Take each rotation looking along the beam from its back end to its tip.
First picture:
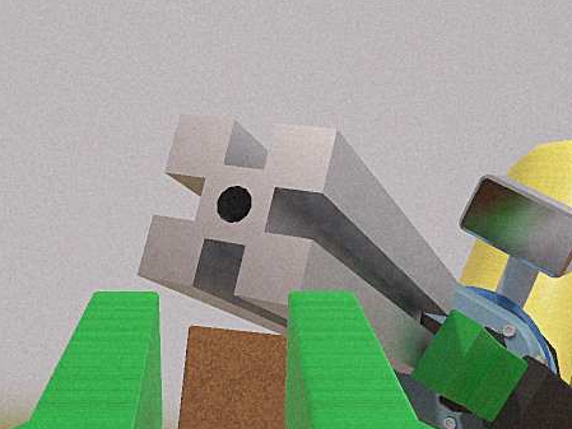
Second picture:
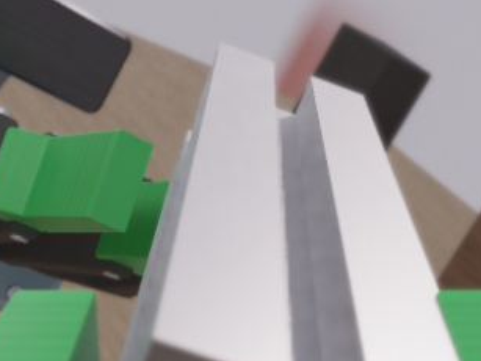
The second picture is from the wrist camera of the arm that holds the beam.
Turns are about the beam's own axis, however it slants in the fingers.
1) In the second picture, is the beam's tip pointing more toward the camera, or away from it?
Away
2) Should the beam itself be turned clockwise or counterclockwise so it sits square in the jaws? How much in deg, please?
20.7 degrees counterclockwise
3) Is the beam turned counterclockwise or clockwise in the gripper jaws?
Clockwise
